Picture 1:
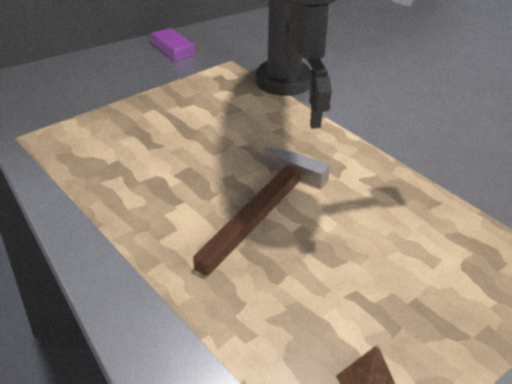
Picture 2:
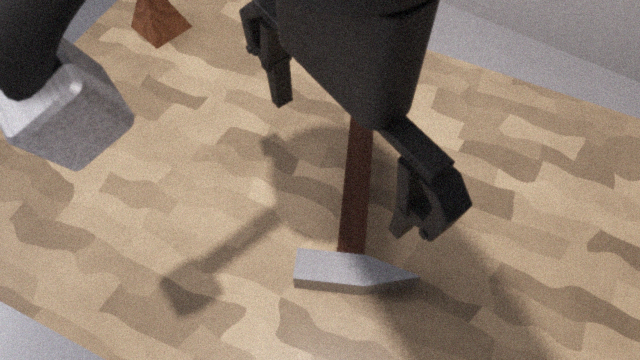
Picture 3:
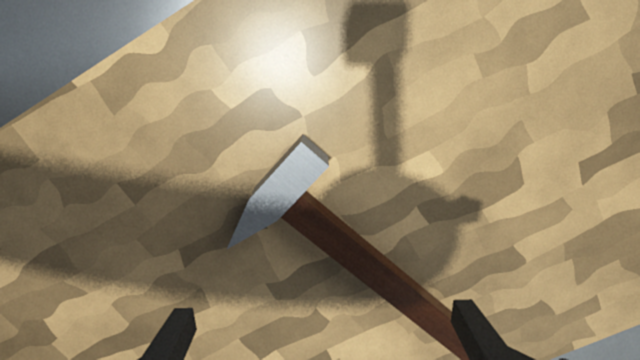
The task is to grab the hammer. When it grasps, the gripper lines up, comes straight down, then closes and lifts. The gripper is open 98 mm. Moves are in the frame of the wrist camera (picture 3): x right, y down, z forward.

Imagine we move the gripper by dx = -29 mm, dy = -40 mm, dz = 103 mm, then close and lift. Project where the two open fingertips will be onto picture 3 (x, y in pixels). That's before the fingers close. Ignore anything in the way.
(205, 199) and (351, 195)

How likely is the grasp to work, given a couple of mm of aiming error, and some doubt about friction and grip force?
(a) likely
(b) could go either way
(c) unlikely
b

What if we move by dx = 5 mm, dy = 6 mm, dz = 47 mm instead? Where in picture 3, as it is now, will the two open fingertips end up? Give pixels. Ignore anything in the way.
(237, 295) and (428, 290)

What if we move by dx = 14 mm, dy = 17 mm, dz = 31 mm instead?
(249, 328) and (457, 322)

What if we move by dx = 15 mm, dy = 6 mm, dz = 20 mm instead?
(244, 315) and (469, 308)

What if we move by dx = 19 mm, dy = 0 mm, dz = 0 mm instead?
(244, 319) and (501, 311)

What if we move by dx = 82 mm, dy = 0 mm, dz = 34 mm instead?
(392, 291) and (597, 285)

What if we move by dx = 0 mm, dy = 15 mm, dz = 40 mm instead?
(223, 318) and (422, 312)
